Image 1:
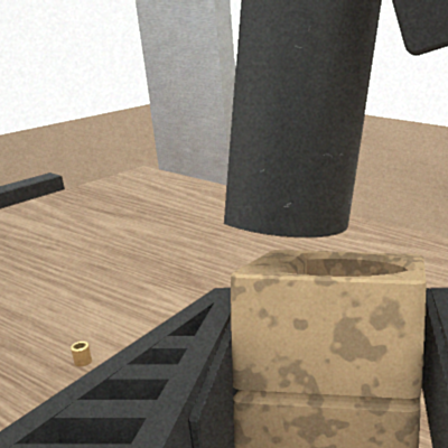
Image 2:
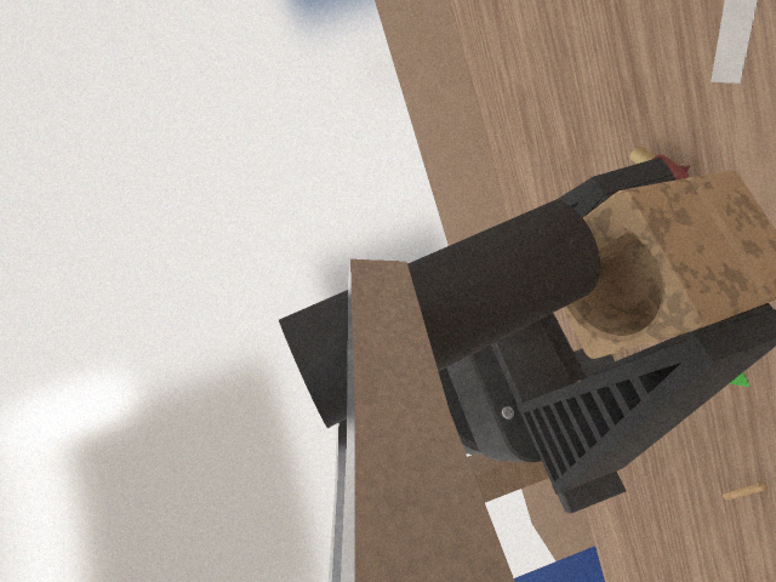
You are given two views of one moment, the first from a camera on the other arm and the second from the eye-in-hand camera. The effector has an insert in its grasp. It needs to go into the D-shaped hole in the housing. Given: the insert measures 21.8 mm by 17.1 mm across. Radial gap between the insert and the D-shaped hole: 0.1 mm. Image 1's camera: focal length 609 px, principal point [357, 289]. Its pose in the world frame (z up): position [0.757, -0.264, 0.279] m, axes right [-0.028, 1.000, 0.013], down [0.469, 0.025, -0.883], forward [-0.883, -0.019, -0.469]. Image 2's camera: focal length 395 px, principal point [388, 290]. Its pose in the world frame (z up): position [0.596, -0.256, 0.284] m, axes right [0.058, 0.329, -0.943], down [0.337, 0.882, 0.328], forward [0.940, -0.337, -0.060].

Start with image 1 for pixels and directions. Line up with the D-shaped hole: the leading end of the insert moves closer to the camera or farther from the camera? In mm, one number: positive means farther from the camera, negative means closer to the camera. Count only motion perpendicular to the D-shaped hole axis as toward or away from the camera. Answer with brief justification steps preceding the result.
Image 1: tip at [277, 216], D-shaped hole at [337, 262]
Image 2: tip at [554, 248], D-shaped hole at [603, 282]
Let g be the gap along the axis, d the offset away from image 1's camera, and s the offset to the right in image 1
s ≈ -9.2 mm
In image 1 it looks 7.0 mm out along the axis: 0.99 g + 0.15 d + 0.01 s = 7.0
In image 2 it looks 6.1 mm out along the axis: 0.68 g - 0.69 d - 0.24 s = 6.1
Solving: g = 7.0 mm, d = 1.2 mm
Answer: -1.2
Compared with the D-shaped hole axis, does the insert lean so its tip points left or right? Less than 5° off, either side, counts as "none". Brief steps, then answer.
Tip at [277, 216]
20 mm back along its center line: [292, 79]
If it were straight, that would be at [277, 79]
The difference has a component of 16.3 px right
At about 6.97 px/mm, that's 16.3 / 6.97 = 2.3 mm
Its tail end leans asin(2.3 / 20) = 7° that way, so its tip points left
Answer: left
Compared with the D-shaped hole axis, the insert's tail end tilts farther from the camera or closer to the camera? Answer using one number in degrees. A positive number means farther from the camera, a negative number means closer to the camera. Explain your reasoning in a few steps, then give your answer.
If it were straight, the insert would be seen about 85° from end-on
It's seen about 75° from end-on
Its tail end leans 85 - 75 = 10° closer to the camera, so its tip points farther from the camera
Answer: -10
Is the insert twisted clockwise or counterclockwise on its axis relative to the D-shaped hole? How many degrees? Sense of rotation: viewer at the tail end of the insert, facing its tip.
4° counterclockwise
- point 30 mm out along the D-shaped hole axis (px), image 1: [340, 58]
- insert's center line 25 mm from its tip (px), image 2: [447, 298]
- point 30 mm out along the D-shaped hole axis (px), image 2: [475, 319]
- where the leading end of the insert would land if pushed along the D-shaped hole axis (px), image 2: [581, 242]
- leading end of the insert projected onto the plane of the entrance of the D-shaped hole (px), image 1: [278, 261]
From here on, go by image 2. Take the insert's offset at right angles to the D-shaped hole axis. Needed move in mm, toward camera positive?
2.5 mm
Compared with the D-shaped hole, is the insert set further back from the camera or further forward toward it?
Further back
